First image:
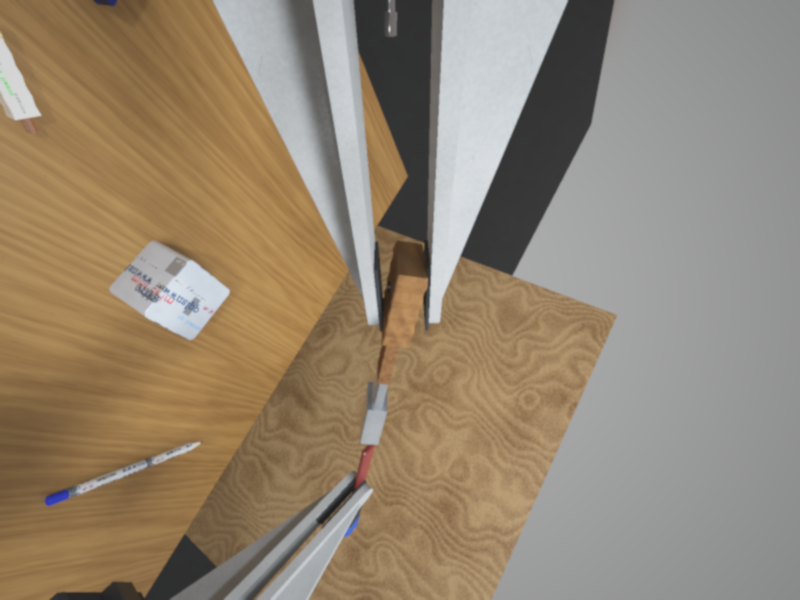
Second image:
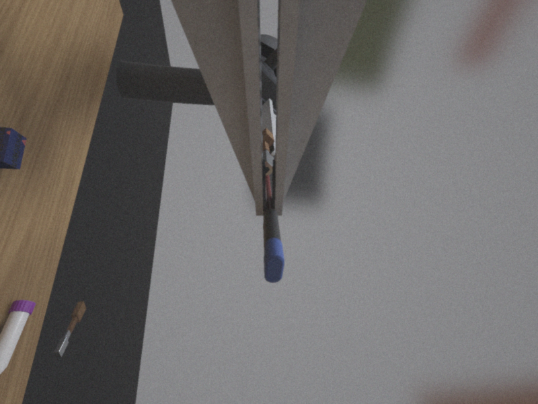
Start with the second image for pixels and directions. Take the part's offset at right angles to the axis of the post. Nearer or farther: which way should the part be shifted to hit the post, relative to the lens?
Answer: Farther
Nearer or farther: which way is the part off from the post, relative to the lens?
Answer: Nearer
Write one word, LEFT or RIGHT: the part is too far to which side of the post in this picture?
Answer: LEFT
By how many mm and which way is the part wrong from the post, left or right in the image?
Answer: 1.2 mm left
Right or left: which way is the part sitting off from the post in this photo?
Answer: left
